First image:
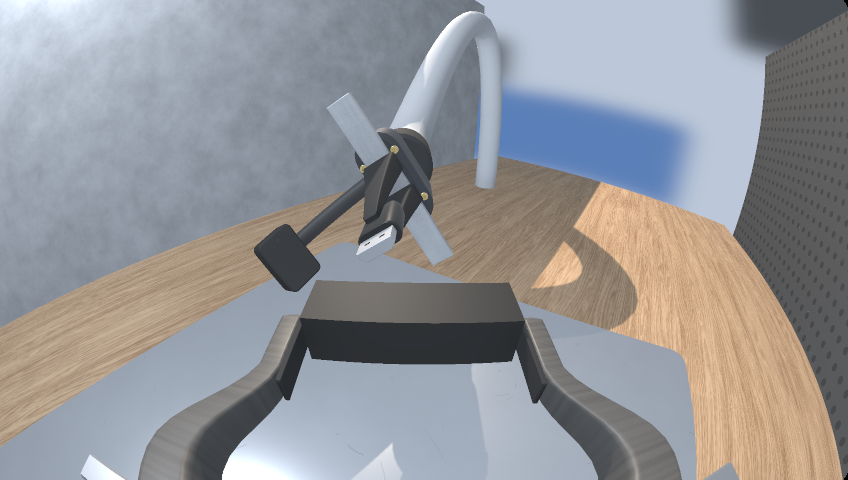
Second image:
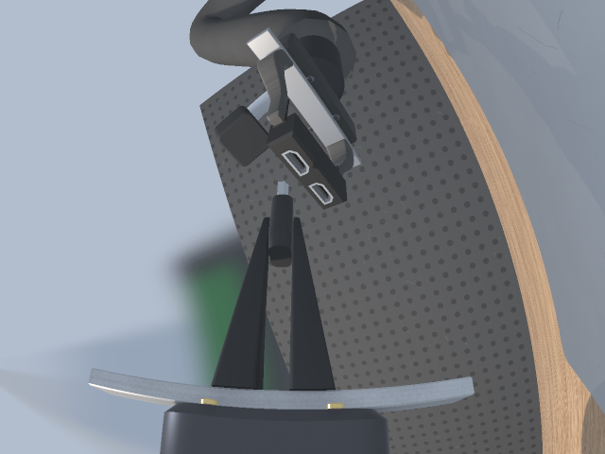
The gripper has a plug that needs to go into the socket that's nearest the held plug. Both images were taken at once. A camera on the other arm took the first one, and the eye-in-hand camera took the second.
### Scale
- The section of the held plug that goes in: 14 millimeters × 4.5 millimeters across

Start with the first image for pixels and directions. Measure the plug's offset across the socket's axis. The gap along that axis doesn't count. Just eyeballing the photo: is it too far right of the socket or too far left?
It's too far left.

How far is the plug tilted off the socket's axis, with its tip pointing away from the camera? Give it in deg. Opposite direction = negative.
-2

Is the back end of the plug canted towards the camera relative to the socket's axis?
no

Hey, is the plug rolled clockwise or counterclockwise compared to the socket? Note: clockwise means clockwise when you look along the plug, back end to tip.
clockwise

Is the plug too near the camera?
Yes

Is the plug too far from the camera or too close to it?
Too close to the camera, by 5 mm.

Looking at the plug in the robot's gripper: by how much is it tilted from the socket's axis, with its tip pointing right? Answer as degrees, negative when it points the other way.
-1
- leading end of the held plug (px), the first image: [376, 250]
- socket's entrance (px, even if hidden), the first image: [374, 298]
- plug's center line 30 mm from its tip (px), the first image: [385, 217]
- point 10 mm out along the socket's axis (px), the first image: [378, 278]
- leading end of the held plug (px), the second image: [283, 192]
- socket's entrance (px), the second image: [297, 162]
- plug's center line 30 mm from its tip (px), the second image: [281, 247]
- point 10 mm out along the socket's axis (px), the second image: [296, 176]
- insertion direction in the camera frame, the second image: [0.04, -0.78, 0.62]
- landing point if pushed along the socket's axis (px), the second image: [287, 165]
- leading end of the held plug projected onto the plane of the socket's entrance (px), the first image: [369, 283]

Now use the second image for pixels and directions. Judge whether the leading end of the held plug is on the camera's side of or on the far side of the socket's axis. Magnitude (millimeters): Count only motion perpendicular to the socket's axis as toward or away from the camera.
far side, 2 mm
